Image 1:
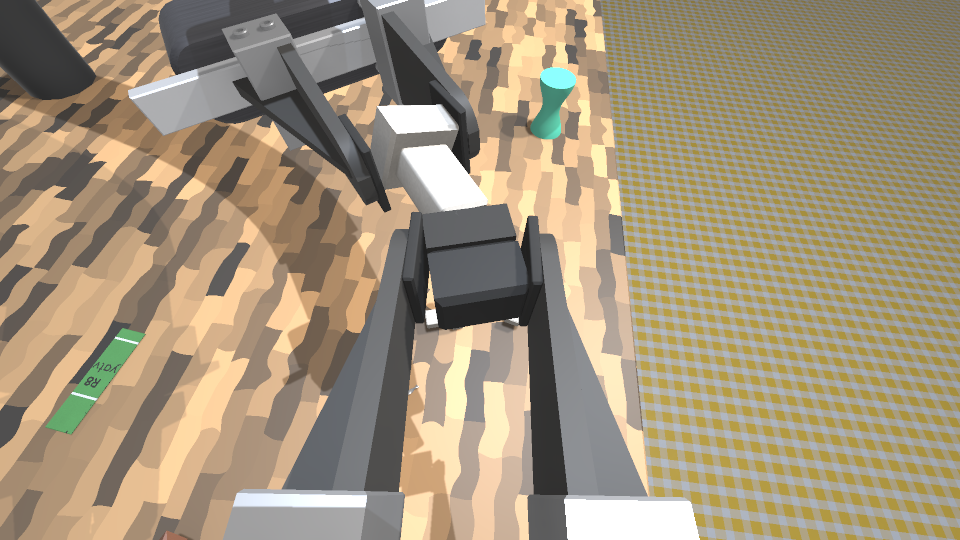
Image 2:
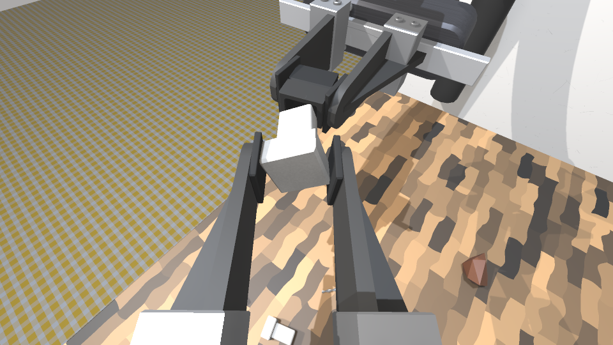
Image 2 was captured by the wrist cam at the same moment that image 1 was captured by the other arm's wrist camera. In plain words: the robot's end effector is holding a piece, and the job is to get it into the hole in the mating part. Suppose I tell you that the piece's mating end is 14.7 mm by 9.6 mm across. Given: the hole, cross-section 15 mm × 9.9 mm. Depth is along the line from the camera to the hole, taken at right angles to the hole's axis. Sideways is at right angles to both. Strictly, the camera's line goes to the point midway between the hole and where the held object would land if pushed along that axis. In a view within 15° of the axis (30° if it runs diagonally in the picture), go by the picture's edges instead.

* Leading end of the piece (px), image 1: (462, 219)
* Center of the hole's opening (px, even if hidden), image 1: (464, 227)
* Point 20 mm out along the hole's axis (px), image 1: (452, 171)
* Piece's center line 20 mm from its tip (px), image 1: (425, 166)
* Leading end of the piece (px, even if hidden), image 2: (298, 115)
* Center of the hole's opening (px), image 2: (300, 111)
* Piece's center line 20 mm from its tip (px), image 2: (297, 147)
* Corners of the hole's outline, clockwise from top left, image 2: (284, 98), (316, 107), (315, 123), (285, 115)
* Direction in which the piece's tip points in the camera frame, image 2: [0.00, -0.78, 0.62]
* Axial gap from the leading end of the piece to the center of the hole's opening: 3 mm
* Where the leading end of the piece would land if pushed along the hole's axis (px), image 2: (300, 111)
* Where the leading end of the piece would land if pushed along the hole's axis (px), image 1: (464, 227)
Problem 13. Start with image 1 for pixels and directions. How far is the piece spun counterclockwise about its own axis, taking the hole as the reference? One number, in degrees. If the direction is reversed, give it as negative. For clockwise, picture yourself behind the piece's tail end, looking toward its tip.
20
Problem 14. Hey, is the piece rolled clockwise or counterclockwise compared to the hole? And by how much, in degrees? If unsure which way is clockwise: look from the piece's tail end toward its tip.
20° counterclockwise
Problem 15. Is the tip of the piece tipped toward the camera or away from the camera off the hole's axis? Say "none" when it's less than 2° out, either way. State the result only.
Away
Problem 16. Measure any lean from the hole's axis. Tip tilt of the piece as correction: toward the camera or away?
As correction, the tip should be tilted 8° toward the camera.
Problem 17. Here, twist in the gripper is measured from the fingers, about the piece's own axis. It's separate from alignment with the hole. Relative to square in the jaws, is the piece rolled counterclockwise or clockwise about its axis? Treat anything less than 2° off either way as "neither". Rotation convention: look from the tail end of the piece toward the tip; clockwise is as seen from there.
Counterclockwise
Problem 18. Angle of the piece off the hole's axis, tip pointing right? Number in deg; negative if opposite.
20
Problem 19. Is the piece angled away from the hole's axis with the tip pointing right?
Yes
